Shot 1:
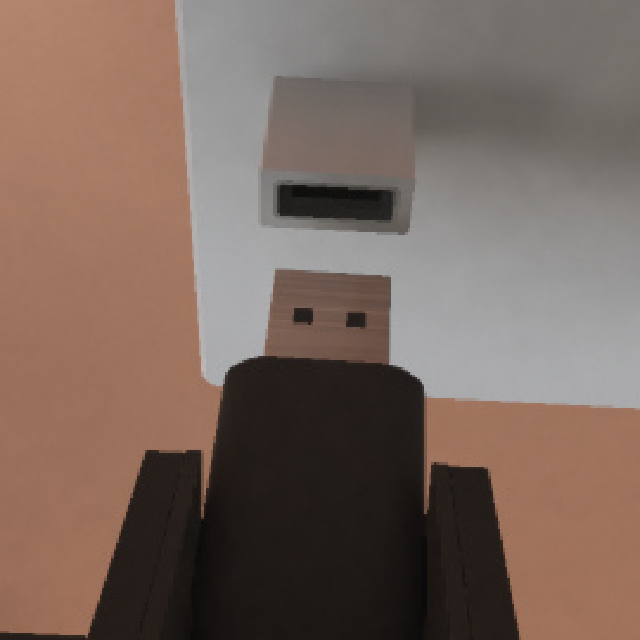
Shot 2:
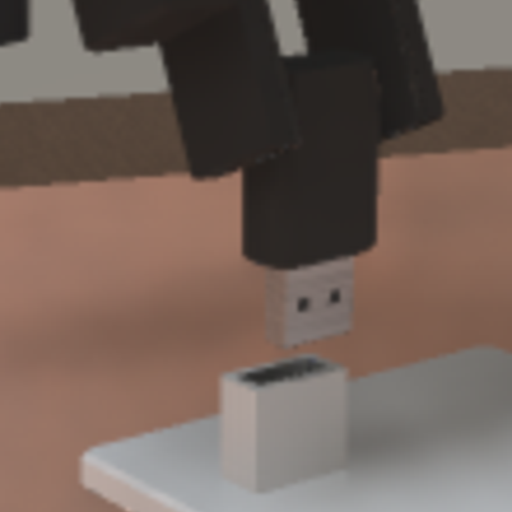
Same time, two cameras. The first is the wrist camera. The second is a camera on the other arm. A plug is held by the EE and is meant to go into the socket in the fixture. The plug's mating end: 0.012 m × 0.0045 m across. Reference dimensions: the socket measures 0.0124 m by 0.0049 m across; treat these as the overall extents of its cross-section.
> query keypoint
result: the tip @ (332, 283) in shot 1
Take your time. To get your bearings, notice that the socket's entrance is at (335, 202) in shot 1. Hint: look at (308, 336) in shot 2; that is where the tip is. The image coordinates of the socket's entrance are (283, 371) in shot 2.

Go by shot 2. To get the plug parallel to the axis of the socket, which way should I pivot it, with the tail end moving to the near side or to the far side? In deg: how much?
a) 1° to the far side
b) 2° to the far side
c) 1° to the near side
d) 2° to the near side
b
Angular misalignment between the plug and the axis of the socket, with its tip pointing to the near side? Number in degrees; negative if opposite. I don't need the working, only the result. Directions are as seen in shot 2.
-2
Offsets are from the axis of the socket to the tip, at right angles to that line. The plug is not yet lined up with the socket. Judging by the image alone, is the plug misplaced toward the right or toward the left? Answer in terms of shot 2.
Toward the right
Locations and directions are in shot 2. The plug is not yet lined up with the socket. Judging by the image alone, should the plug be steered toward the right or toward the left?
Toward the left
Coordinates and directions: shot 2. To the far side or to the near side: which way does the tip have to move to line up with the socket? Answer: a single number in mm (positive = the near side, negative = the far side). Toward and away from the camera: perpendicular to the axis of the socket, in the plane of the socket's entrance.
-4.1
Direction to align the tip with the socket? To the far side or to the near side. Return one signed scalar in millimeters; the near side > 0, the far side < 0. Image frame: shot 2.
-4.1
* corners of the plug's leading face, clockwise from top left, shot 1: (275, 266), (391, 274), (388, 300), (275, 292)
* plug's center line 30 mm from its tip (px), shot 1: (309, 585)
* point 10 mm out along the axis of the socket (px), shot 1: (331, 277)
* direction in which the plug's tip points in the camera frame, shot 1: [0.04, -0.66, 0.75]
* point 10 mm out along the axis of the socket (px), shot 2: (283, 302)
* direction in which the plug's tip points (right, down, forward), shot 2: [0.02, 0.93, 0.36]
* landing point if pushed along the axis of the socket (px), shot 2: (308, 381)
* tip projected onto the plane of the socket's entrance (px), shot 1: (335, 236)
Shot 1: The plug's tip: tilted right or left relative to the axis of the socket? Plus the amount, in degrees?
right, 1°
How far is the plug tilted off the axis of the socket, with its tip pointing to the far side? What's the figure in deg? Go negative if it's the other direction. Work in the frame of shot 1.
-2
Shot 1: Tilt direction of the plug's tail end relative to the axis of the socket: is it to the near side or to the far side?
far side
